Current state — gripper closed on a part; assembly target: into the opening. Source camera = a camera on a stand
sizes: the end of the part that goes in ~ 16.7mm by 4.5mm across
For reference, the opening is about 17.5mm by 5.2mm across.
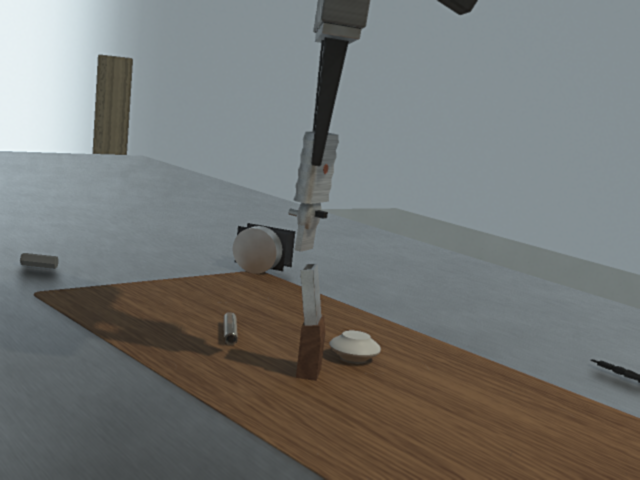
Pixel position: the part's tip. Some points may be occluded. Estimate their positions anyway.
(303, 249)
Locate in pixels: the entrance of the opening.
(309, 266)
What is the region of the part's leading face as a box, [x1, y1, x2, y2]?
[294, 247, 312, 251]
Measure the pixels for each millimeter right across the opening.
1.5
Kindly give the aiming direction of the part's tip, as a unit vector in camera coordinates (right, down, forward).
[-0.16, 0.97, 0.19]
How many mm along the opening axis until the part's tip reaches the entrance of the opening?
12.3 mm
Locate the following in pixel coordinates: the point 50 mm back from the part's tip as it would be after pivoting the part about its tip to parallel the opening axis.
(297, 171)
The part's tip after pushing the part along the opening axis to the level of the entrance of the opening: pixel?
(305, 268)
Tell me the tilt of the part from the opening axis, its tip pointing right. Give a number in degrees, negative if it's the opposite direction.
-13
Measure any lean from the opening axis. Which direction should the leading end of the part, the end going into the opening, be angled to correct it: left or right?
right
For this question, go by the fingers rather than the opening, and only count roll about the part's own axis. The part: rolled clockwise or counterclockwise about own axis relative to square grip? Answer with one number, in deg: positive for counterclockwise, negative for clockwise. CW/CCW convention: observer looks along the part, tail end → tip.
-30
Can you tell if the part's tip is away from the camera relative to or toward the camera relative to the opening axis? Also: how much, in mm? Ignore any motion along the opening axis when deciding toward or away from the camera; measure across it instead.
Can't tell exactly from this view: somewhere between 11.0 mm toward and 3.0 mm away. I'd look again from closer, or from another side.
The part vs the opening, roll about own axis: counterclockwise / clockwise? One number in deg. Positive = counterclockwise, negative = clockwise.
-20
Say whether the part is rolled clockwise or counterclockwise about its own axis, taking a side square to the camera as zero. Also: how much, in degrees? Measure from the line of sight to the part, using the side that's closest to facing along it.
Clockwise, 27°
